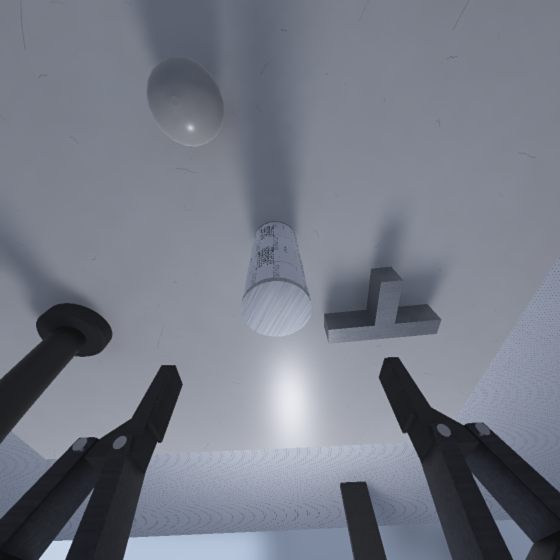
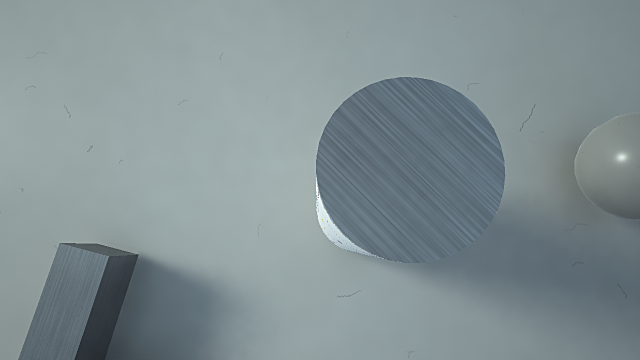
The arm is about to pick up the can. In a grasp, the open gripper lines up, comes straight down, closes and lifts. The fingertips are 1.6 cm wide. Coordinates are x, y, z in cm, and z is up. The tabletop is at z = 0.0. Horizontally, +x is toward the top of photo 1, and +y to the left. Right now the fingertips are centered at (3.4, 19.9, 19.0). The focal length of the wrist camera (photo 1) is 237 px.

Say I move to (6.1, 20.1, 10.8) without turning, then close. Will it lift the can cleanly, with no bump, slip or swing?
No.

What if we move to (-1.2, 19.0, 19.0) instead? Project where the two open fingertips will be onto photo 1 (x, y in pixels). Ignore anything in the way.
(210, 420) and (379, 414)

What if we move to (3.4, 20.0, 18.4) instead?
(182, 364) and (376, 358)

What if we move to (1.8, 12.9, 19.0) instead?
(308, 390) and (494, 383)

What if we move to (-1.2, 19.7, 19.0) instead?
(198, 420) and (368, 414)

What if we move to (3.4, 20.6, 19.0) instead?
(168, 374) and (369, 367)

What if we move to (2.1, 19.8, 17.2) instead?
(196, 363) and (367, 357)

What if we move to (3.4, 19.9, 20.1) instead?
(172, 392) and (388, 384)

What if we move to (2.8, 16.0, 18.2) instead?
(254, 368) and (438, 361)
